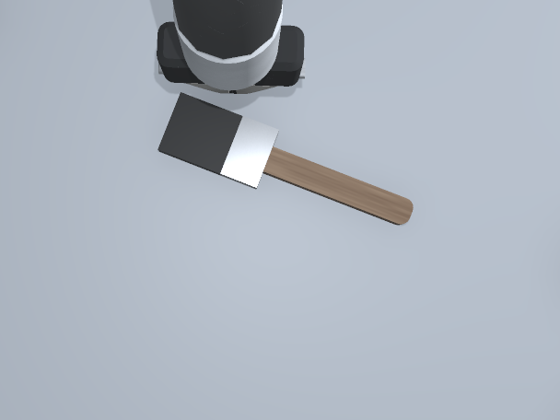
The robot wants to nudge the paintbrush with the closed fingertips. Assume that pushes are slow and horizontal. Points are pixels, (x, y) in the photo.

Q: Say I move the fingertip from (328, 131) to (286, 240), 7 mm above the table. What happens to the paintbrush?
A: It slides, and turns clockwise by about 40° (seen from above).
